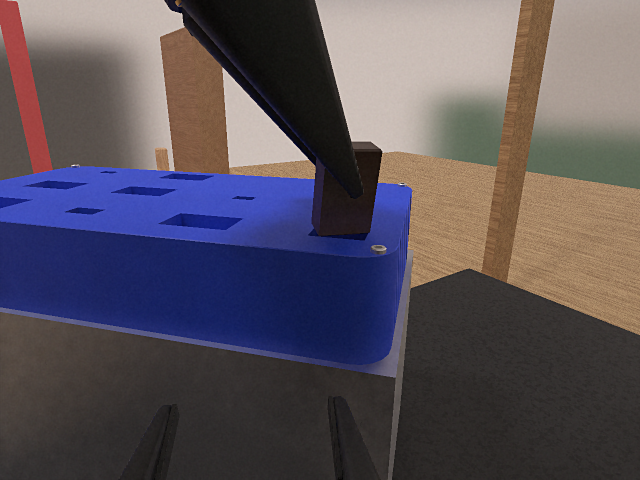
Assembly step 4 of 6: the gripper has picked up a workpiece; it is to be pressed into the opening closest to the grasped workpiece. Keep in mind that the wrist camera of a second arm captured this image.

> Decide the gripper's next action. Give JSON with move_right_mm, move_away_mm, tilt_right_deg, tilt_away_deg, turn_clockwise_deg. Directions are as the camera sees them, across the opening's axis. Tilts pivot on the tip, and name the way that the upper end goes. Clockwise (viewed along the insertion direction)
{"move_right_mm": -0.3, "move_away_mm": -0.8, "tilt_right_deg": -5, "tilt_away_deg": 9, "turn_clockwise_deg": 31}
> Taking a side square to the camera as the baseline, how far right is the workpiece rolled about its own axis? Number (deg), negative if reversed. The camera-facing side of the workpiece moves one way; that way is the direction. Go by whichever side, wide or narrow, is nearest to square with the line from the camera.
+21
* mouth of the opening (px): (339, 233)
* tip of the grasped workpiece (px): (340, 229)
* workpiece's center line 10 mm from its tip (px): (343, 202)
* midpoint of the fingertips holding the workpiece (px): (349, 190)
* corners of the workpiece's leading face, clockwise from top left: (313, 225), (358, 222), (367, 233), (319, 236)
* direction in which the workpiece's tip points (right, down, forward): [-0.08, 0.88, 0.47]
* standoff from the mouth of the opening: 1 mm
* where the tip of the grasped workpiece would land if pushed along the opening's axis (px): (340, 232)
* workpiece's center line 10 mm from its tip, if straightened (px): (340, 200)
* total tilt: 10 deg
